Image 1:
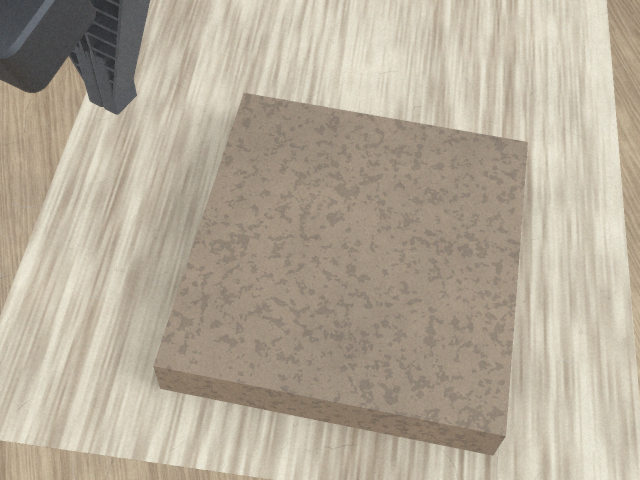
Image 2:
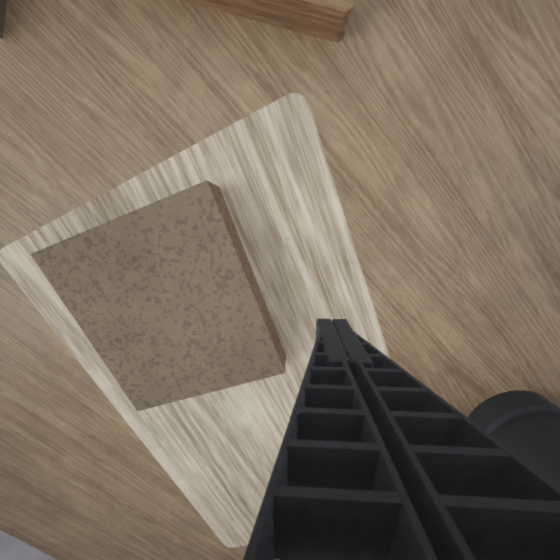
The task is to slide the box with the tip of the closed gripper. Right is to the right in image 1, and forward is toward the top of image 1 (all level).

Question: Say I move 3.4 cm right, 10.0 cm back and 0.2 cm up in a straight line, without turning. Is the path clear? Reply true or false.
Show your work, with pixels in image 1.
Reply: Path of the gripper's tip: [113, 98] to [161, 275]
Height above the table: 7.1 cm to 7.3 cm
Nothing is in the way.
Answer: true
